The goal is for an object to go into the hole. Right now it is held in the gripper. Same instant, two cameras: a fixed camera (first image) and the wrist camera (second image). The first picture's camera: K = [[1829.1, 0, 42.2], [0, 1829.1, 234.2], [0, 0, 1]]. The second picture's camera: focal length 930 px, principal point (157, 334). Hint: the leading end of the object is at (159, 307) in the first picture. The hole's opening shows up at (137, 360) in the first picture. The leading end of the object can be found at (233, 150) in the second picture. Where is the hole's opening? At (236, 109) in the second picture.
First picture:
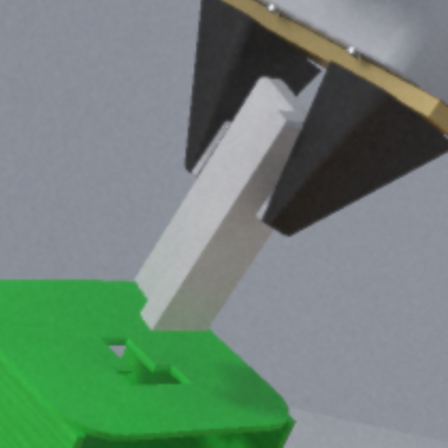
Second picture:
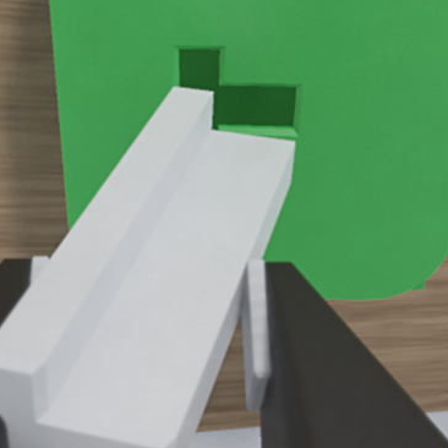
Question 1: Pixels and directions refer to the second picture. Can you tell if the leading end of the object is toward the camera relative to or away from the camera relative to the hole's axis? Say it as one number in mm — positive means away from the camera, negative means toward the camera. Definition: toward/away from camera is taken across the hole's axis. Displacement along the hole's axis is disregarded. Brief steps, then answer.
The second picture: tip at (233, 150), hole at (236, 109)
The first picture: tip at (159, 307), hole at (137, 360)
Let g be the gap along the axis, d the offset away from the second picture's camera, and s the offset to the right in the second picture
s ≈ 0.0 mm
In the second picture it looks 7.2 mm out along the axis: 0.4 g + 0.92 d = 7.2
In the first picture it looks 17.1 mm out along the axis: 0.9 g + 0.31 d + 0.3 s = 17.1
Solving: g = 19.2 mm, d = -0.5 mm
So: -0.5

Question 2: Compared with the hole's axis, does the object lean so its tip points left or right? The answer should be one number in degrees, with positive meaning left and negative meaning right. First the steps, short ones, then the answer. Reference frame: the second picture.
Tip at (233, 150)
50 mm back along its center line: (152, 307)
If it were straight, that would be at (221, 315)
The difference has a component of 69.5 px left
At about 7.38 px/mm, that's 69.5 / 7.38 = 9.4 mm
Its tail end leans asin(9.4 / 50) = 11° that way, so its tip points right
So: -11
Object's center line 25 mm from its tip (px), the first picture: (199, 245)
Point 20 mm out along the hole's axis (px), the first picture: (162, 305)
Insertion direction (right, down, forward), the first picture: [-0.34, 0.86, 0.39]
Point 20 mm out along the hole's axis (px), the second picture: (233, 155)
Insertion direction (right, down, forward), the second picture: [0.10, -0.60, 0.79]
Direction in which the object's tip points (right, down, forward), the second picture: [0.28, -0.58, 0.77]
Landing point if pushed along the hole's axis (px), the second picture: (236, 106)
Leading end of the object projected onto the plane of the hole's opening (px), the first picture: (136, 361)
